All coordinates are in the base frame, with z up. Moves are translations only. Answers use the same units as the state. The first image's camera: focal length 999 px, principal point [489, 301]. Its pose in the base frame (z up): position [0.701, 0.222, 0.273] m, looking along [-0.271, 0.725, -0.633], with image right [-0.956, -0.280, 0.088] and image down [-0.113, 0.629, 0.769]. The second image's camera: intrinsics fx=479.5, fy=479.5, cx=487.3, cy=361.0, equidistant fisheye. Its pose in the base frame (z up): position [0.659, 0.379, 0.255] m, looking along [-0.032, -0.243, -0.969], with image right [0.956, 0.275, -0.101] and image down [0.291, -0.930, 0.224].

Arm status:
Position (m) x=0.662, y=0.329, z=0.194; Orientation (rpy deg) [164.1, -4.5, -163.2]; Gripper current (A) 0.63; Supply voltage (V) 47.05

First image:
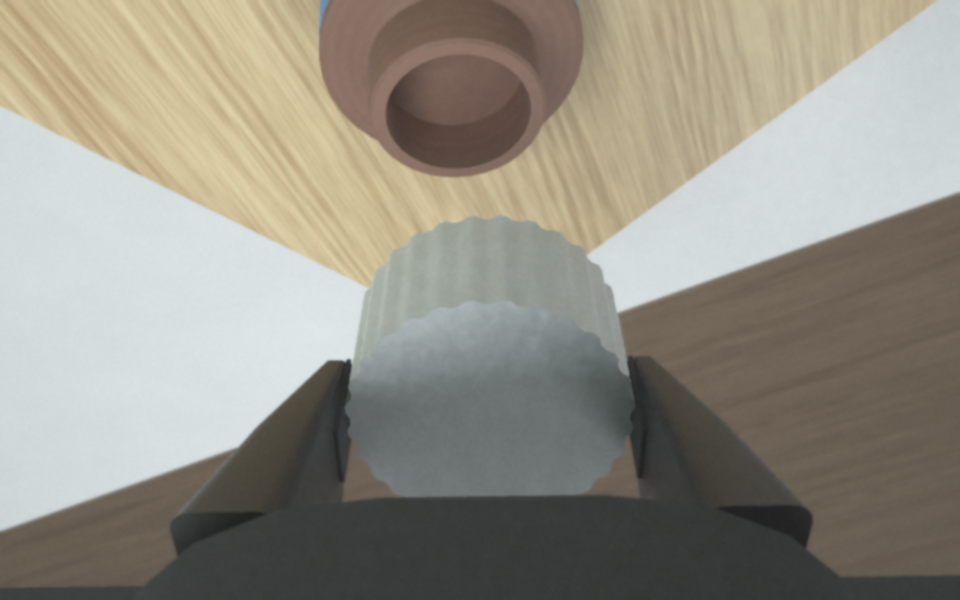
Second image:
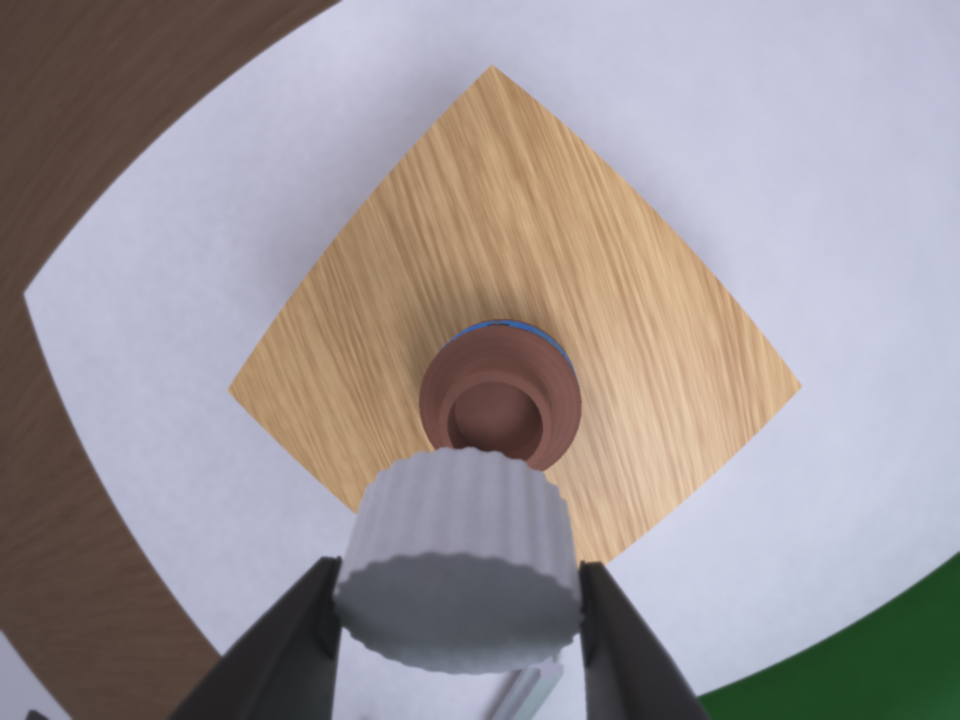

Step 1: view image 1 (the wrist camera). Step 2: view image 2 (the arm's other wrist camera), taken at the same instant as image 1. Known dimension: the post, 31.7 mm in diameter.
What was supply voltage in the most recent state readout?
47.05 V

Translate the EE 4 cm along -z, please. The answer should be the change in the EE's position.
x=0.000, y=0.000, z=-0.040

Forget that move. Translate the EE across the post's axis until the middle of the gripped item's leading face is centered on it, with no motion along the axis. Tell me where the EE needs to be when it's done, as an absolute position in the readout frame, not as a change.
x=0.663, y=0.330, z=0.194
